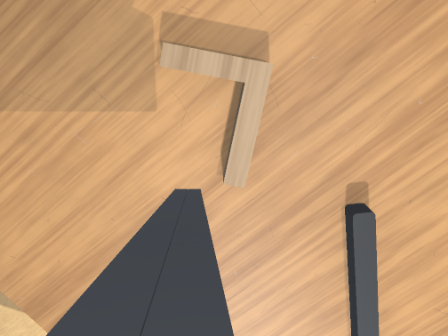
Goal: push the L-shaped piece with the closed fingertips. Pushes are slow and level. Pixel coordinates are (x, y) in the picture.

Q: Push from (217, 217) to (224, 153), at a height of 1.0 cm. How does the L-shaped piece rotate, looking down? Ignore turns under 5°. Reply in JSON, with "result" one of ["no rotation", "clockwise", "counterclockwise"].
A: {"result": "no rotation"}
